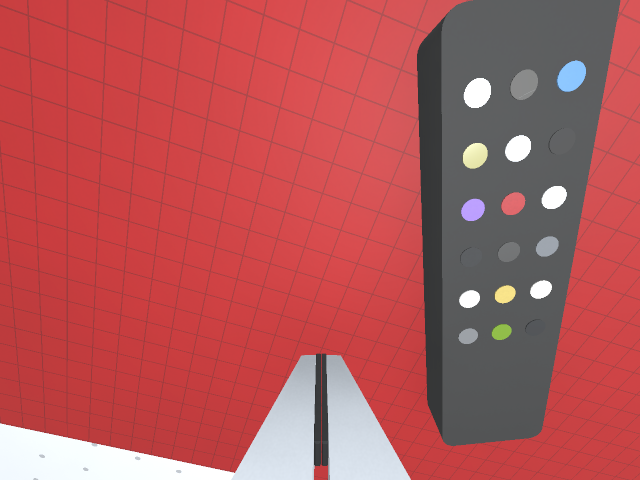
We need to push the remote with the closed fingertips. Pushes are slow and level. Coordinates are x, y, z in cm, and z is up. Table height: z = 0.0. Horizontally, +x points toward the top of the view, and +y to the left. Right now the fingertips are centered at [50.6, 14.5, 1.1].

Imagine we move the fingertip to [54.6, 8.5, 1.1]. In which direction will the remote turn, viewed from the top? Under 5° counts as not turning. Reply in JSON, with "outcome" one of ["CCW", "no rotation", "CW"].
{"outcome": "no rotation"}

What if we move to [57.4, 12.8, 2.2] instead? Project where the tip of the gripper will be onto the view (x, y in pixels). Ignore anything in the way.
[380, 206]

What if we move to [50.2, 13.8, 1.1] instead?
[336, 368]

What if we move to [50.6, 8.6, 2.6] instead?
[483, 395]

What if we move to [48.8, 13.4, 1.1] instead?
[345, 394]

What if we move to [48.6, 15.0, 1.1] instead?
[310, 396]
